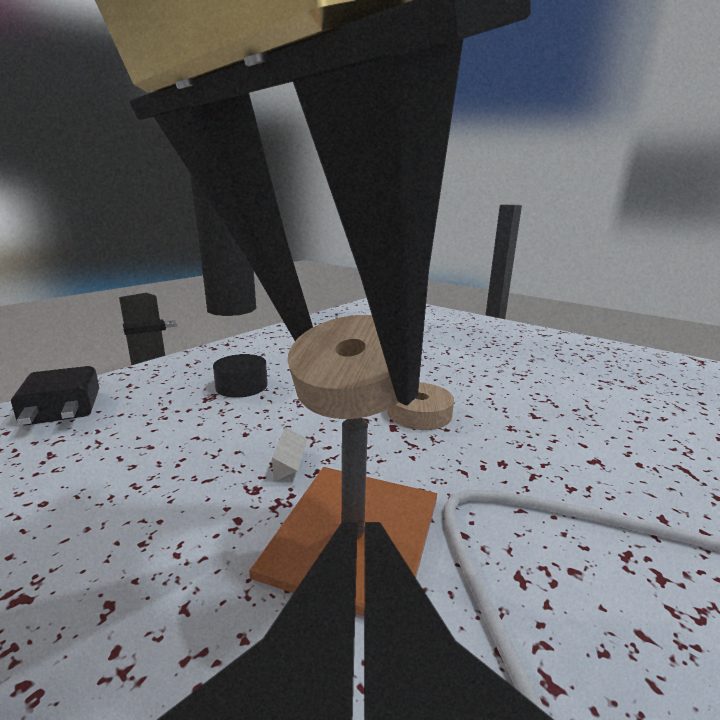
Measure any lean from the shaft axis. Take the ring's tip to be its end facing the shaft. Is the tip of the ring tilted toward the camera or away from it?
away
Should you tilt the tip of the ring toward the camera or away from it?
toward
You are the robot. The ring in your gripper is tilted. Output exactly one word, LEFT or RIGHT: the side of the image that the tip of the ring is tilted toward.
RIGHT
